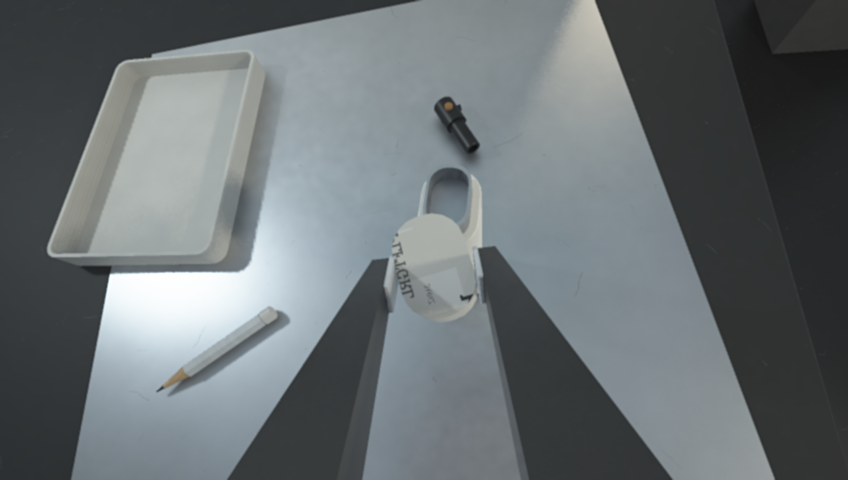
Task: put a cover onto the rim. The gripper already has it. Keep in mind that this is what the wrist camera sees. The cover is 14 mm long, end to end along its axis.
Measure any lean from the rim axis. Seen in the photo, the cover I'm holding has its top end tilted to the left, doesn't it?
Yes

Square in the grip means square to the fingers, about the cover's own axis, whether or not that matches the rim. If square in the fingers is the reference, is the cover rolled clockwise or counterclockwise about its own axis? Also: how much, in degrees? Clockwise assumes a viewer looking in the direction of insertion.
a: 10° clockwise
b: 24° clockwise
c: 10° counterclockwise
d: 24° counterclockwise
c

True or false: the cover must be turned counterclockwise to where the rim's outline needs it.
False

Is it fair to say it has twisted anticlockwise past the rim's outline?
Yes

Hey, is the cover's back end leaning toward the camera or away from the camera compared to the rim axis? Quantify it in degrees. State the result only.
5° toward

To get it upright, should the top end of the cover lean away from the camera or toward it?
away

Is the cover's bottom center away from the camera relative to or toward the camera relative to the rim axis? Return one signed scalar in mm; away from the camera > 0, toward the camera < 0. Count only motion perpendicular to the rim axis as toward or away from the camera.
-31
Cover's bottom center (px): x=438, y=272
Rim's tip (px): x=447, y=195
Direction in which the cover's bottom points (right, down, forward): [0.18, 0.27, 0.95]
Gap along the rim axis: 2 mm
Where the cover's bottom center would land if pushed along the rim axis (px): x=439, y=274
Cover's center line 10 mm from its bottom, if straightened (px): x=435, y=263
